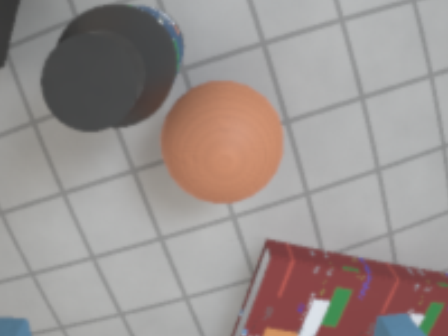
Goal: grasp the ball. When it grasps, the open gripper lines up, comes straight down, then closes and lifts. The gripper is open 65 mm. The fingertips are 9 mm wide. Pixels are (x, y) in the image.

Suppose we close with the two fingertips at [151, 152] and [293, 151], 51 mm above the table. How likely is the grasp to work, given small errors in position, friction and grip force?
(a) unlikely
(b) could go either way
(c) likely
a
